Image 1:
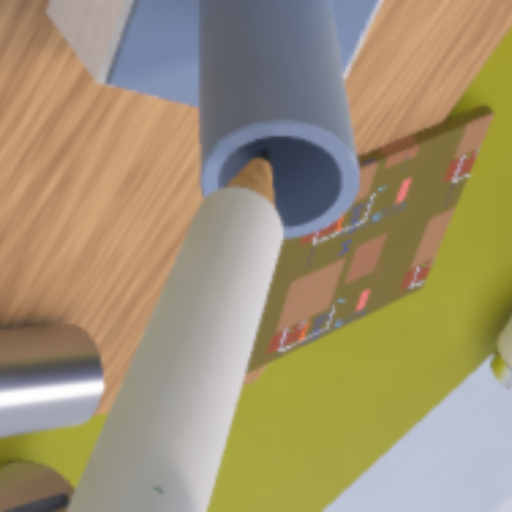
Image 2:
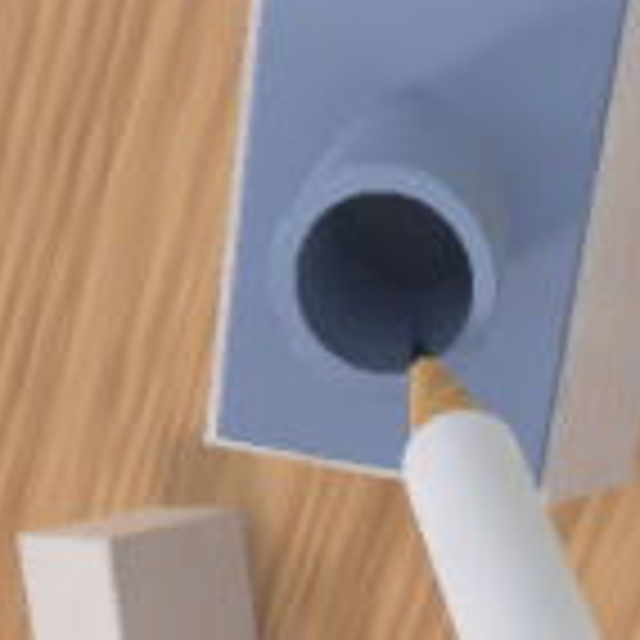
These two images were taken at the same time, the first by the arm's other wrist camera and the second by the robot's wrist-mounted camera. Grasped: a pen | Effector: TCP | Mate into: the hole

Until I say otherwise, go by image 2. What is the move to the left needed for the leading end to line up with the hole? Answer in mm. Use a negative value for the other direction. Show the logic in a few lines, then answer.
Leading end at [416, 344], hole at [384, 284]
Gap along the axis ≈ 0.3 mm
Pushed straight in, it lands at [416, 343]
Its miss has a component of 28.9 px to the right
Scale that way ≈ 10.62 px/mm
Offset = 28.9 / 10.62 = 2.7 mm
Answer: +2.7
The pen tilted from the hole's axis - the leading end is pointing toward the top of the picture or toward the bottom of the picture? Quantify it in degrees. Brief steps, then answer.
Leading end at [416, 344]
30 mm back along its center line: [482, 518]
If it were straight, that would be at [392, 429]
The difference has a component of 96.6 px toward the bottom of the picture
At about 11.77 px/mm, that's 96.6 / 11.77 = 8.2 mm
Its tail end leans asin(8.2 / 30) = 16° that way, so its leading end points toward the top of the picture
Answer: Up, 16 deg
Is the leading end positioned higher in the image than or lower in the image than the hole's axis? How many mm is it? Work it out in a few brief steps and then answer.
Leading end at [416, 344], hole at [384, 284]
Gap along the axis ≈ 0.3 mm
Pushed straight in, it lands at [416, 343]
Its miss has a component of 59.6 px toward the bottom of the picture
Scale that way ≈ 10.8 px/mm
Offset = 59.6 / 10.8 = 5.5 mm
Answer: Lower, 5.5 mm
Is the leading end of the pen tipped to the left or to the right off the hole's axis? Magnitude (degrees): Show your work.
Leading end at [416, 344]
30 mm back along its center line: [482, 518]
If it were straight, that would be at [392, 429]
The difference has a component of 84.9 px to the right
At about 12.0 px/mm, that's 84.9 / 12.0 = 7.1 mm
Its tail end leans asin(7.1 / 30) = 14° that way, so its leading end points to the left
Answer: Left, 14 deg
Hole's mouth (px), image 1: [279, 183]
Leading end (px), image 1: [265, 152]
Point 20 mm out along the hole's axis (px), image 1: [289, 300]
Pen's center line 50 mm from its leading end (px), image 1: [187, 372]
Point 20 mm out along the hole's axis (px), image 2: [366, 332]
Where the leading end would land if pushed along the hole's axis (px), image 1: [265, 150]
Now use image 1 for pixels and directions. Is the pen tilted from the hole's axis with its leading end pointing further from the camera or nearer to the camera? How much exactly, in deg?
Further, 19 deg
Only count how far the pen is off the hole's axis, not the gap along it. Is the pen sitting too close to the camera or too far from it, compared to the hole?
Too close
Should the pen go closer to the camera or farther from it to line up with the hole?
Farther
